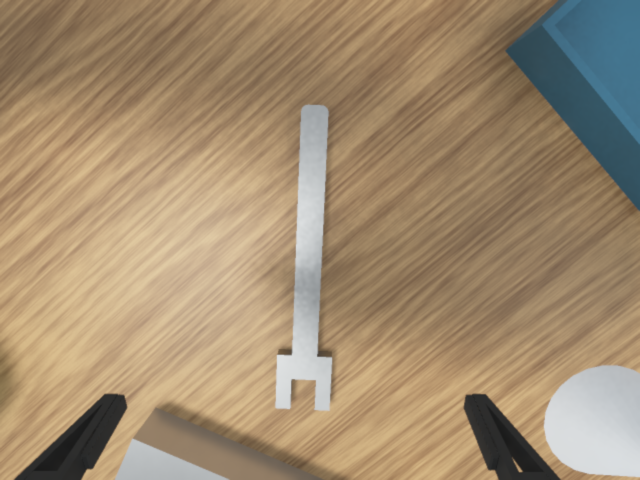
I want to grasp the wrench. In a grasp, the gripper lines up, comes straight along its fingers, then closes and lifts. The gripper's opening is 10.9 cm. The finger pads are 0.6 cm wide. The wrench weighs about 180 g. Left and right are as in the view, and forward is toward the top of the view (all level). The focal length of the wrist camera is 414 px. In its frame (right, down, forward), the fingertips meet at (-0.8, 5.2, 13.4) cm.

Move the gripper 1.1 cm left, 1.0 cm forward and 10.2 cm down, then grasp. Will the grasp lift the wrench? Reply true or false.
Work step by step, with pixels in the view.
Open fingertips: (192, 287) and (385, 286)
Their height above the table: 0.4 cm
Way in: clear.
The fingers overlap it by 0.5 cm from their tips.
Width at the pads: 1.4 cm
Once gripped, the pads press on it about 5° from head-on.
Weight: about 180 g
Center of mass: (308, 277)
The pads can hold that.
Answer: true
